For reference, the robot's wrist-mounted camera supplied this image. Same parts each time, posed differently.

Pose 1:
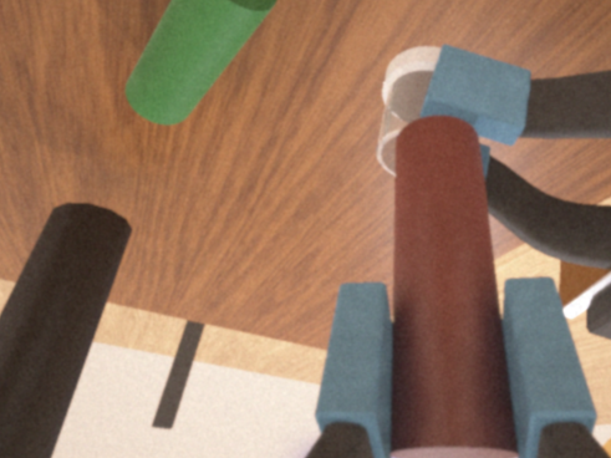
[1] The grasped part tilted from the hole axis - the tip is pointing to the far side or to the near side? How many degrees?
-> 1° to the far side
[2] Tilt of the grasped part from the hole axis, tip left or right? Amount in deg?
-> 7° left
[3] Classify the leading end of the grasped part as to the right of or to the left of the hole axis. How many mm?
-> 3.9 mm right
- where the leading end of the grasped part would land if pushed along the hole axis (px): (438, 132)

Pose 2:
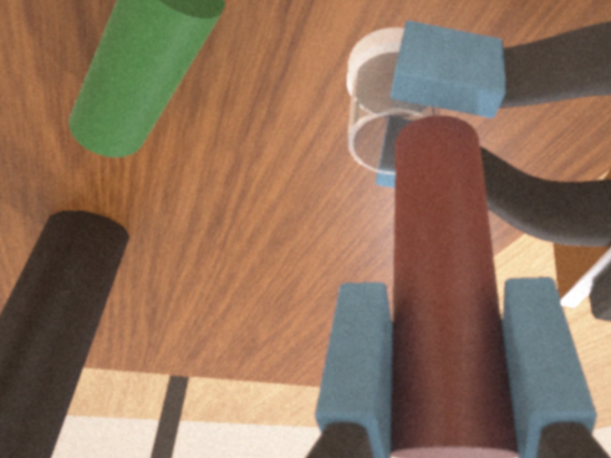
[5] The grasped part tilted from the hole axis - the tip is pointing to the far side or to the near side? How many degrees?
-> 2° to the near side
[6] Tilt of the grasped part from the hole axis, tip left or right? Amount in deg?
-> 1° right
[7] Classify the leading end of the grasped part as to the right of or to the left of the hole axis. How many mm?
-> 9.7 mm right
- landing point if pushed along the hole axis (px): (436, 143)

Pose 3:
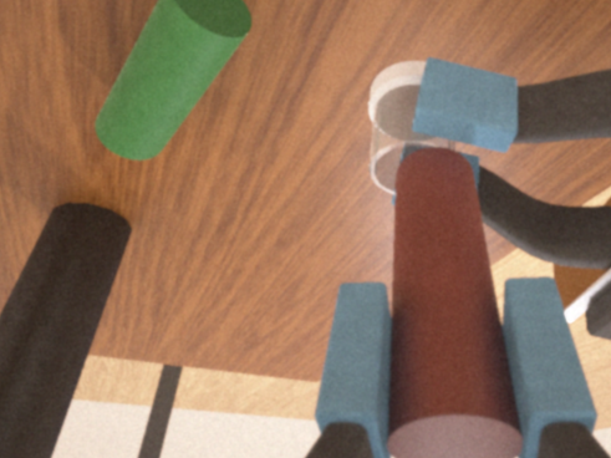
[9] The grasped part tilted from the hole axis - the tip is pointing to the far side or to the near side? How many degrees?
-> 14° to the far side
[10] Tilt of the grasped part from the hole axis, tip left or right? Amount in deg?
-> 1° left
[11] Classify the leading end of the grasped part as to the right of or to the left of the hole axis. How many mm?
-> 5.3 mm right
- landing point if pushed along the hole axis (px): (434, 171)

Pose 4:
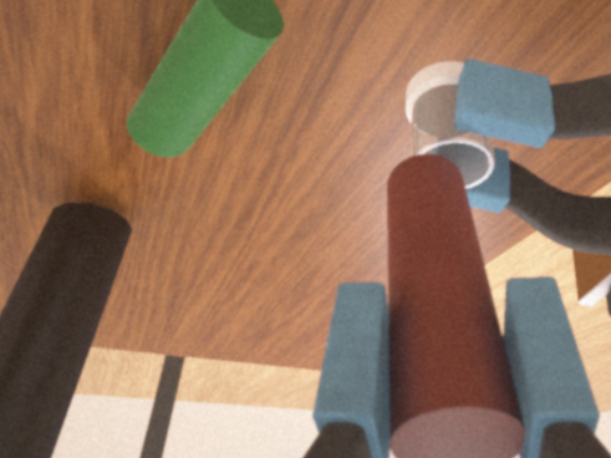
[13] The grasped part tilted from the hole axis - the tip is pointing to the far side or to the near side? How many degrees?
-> 18° to the far side
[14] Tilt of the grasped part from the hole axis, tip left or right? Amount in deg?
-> 4° left
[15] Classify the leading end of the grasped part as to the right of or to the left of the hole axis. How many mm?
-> 7.3 mm left
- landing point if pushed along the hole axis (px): (424, 158)

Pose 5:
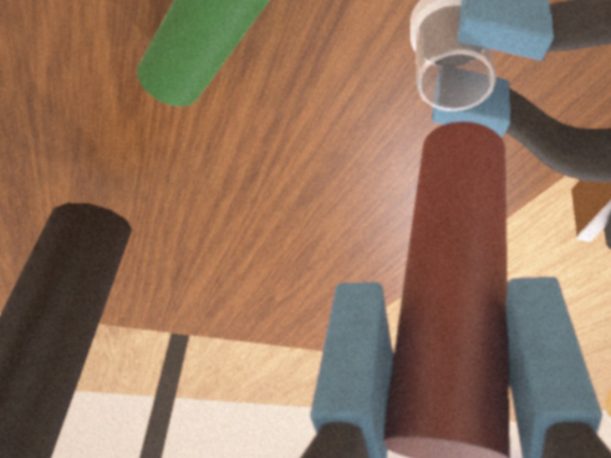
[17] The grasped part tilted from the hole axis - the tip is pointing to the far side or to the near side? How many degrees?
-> 4° to the far side
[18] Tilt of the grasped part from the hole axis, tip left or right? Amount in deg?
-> 7° right
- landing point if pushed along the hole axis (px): (455, 69)

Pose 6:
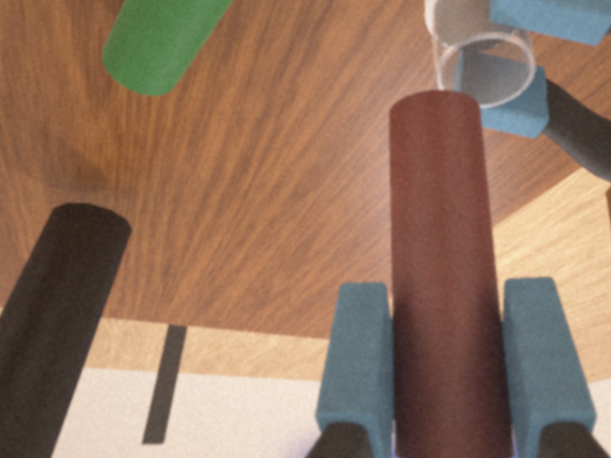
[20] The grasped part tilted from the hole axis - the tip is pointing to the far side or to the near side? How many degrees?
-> 13° to the near side
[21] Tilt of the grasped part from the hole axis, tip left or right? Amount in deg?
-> 1° right
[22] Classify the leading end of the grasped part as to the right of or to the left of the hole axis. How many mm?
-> 11.5 mm left
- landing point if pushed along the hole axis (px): (432, 78)

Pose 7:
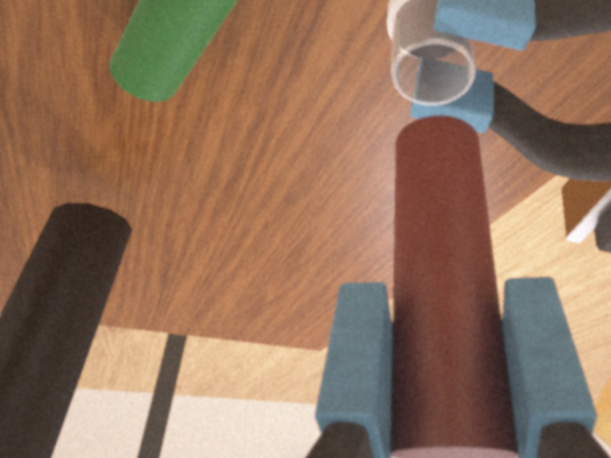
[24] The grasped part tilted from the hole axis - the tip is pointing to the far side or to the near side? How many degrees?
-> 0°
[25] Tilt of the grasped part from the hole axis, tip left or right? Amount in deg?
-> 0°
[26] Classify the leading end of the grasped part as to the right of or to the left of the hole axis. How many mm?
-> 0.0 mm
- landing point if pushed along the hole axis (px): (433, 75)

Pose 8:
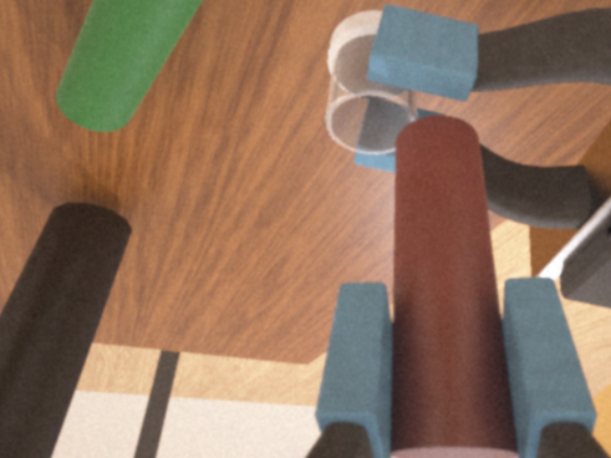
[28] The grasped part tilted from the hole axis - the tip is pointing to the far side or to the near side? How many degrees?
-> 0°
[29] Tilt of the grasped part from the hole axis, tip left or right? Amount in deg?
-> 0°
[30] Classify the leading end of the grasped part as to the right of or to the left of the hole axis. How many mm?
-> 15.4 mm right
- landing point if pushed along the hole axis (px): (435, 124)
